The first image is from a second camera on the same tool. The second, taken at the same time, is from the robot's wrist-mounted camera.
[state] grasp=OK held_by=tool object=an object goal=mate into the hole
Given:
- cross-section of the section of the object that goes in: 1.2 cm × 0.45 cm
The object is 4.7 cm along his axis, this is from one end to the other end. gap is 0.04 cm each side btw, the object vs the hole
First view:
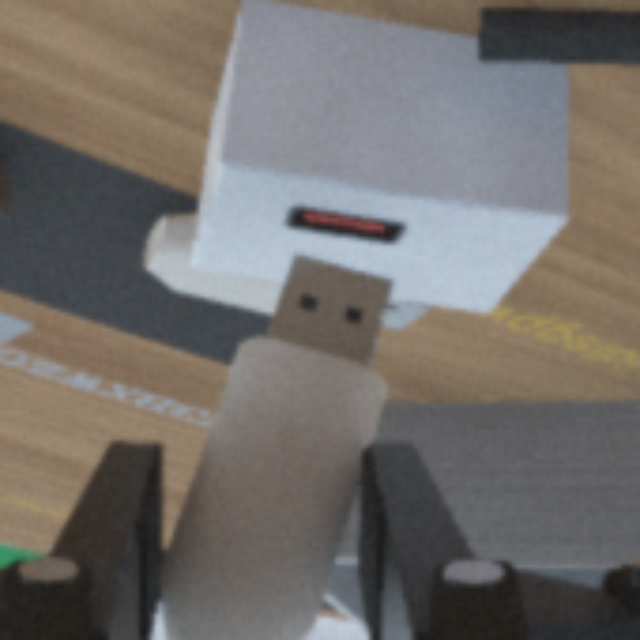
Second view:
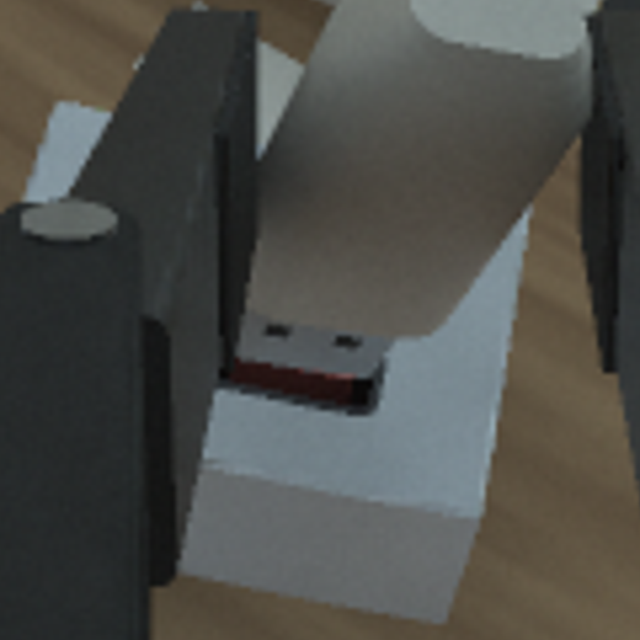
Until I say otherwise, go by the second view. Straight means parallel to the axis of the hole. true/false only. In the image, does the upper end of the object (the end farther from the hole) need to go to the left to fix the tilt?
true
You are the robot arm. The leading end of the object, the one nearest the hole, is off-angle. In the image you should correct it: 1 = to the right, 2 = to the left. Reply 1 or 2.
1
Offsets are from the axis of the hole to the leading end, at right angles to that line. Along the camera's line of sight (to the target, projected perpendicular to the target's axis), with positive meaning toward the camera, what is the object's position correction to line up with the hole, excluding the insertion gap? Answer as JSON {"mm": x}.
{"mm": -1.7}
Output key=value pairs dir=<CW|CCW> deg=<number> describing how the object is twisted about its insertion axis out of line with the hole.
dir=CCW deg=8.6
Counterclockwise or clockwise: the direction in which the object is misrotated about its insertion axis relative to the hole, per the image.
counterclockwise
